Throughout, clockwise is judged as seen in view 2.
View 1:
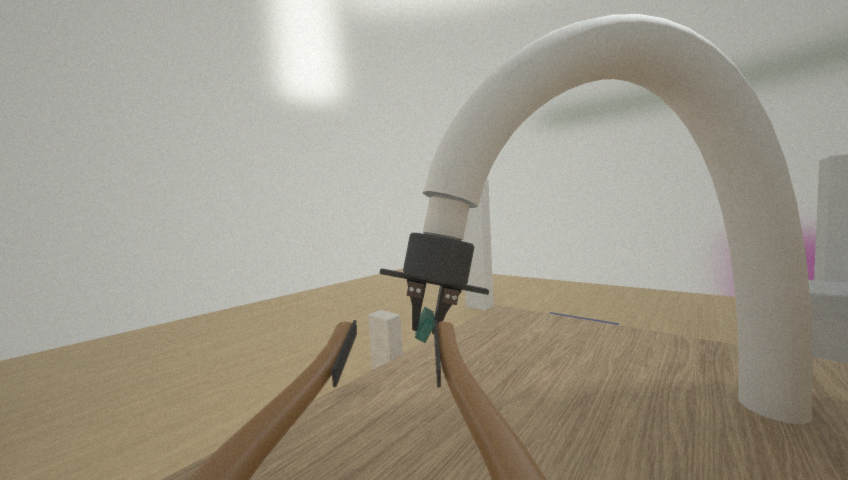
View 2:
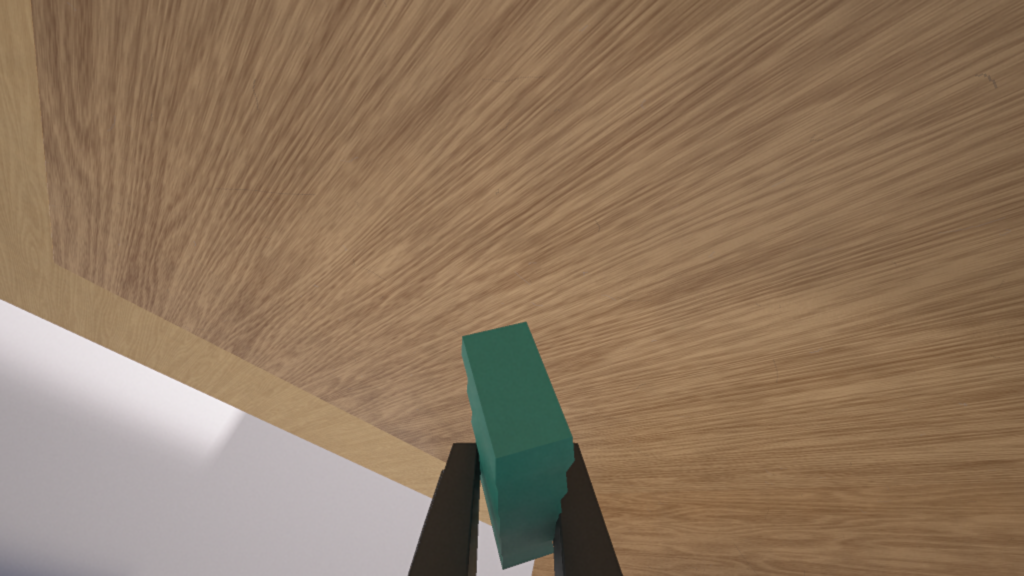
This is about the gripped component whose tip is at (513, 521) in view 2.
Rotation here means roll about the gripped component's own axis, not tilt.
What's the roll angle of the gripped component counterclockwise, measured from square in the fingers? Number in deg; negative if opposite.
16
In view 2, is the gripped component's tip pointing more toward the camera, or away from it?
Away
